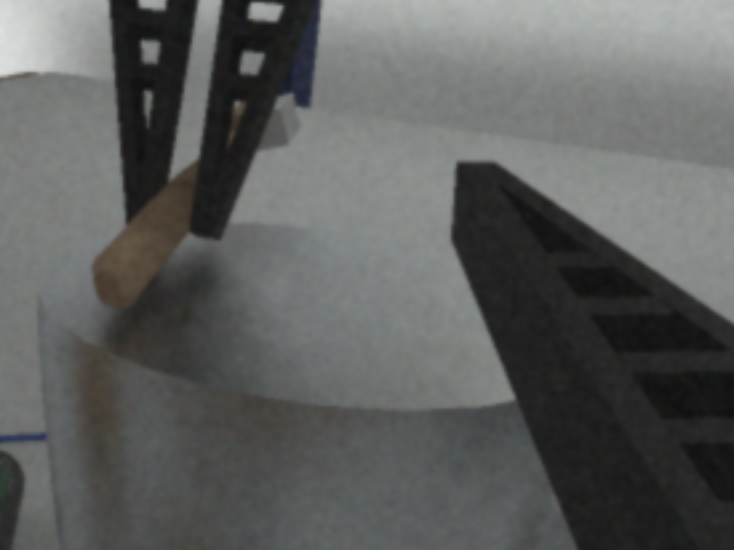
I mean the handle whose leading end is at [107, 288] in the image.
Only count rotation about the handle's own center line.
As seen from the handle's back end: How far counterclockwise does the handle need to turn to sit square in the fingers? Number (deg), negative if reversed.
18.5

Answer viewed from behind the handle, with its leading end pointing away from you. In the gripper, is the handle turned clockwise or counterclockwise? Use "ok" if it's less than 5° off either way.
Clockwise

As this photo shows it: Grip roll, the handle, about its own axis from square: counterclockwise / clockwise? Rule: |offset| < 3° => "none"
Counterclockwise

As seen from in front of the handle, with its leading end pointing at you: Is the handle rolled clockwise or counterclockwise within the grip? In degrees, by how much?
Counterclockwise, 18.5°
